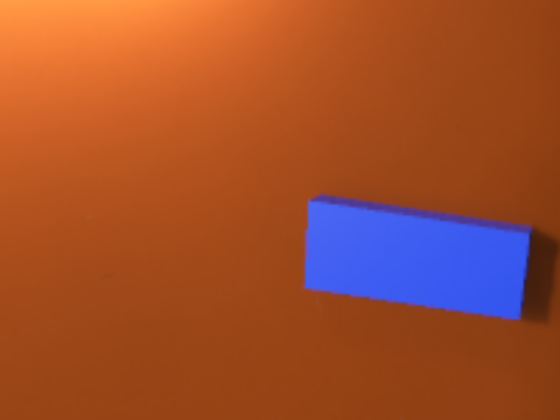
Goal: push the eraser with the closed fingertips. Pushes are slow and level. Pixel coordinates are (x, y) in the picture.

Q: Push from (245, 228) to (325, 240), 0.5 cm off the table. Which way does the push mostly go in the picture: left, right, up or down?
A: right

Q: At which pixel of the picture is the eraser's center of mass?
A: (419, 256)

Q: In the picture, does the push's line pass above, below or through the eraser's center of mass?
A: Through it

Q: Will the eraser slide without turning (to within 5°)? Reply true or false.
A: true
